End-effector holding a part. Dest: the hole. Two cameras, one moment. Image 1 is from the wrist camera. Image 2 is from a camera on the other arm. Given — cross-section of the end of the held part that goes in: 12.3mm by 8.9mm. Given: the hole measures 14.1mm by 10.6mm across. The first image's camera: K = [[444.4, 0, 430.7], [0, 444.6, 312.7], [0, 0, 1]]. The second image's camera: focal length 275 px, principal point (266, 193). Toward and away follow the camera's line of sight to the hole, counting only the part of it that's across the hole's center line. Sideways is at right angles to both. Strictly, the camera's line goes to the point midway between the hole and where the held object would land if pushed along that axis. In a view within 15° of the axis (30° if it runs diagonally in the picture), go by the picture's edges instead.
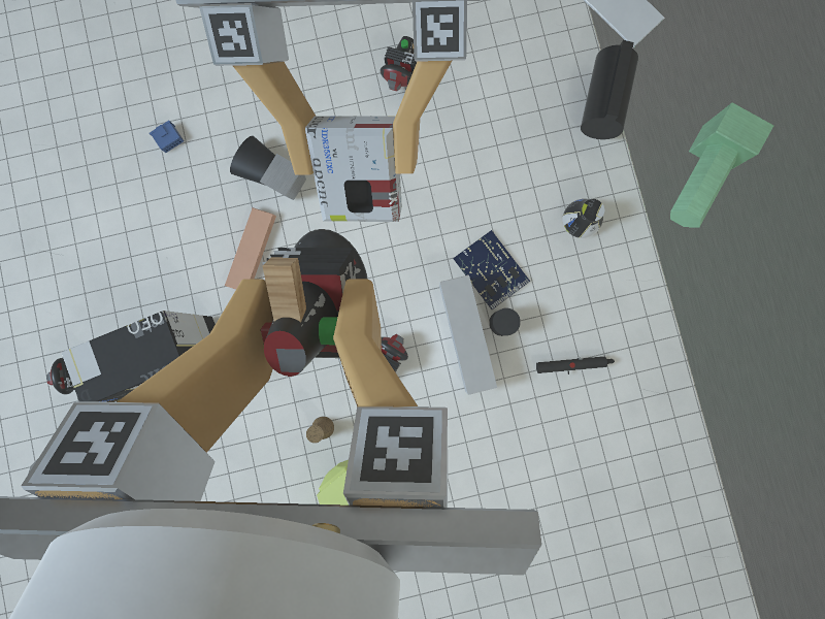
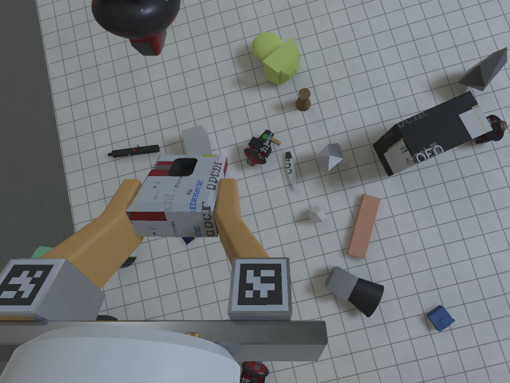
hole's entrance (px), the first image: (358, 196)
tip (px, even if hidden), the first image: (339, 266)
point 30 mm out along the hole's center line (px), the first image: (343, 235)
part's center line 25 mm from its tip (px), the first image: (317, 302)
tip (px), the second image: (153, 50)
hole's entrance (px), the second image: (182, 166)
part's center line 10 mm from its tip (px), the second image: (142, 16)
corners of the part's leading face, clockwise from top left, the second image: (148, 45), (164, 45), (158, 55), (141, 55)
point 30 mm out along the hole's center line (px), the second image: (165, 97)
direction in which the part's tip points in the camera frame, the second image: [0.00, 0.63, 0.78]
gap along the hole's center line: 45.0 mm
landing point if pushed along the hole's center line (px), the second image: (181, 163)
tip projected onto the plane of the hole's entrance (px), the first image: (362, 202)

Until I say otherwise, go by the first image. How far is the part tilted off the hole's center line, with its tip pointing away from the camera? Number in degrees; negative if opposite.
10

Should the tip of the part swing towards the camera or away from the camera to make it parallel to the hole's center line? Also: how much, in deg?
10° towards

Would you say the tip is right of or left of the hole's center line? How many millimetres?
2.3 mm right

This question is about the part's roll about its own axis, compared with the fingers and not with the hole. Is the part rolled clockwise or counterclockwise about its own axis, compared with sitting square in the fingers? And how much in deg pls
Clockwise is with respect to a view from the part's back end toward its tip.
0°

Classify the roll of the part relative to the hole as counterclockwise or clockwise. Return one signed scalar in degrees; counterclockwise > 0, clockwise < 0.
1

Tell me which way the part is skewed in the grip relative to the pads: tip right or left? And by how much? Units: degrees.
1° right

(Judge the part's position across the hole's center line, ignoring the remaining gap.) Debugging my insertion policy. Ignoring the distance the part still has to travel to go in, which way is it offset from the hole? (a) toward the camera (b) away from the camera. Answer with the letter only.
b

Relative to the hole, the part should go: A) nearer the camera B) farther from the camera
A

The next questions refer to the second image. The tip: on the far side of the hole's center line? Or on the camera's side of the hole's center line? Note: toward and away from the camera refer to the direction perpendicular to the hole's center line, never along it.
far side

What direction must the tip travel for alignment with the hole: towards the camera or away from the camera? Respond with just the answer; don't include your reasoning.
towards
